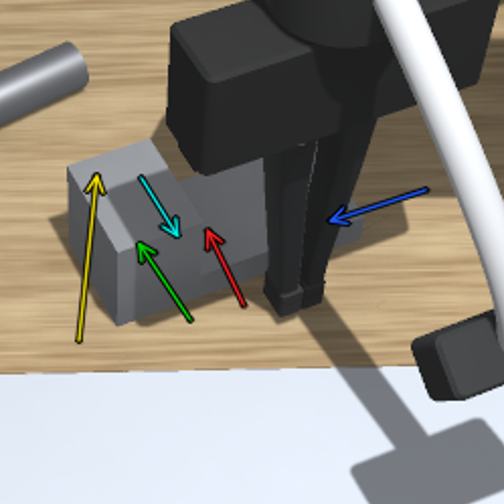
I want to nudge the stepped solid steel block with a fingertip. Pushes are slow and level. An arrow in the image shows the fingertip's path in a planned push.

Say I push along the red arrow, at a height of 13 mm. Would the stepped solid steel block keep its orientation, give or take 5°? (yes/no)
no
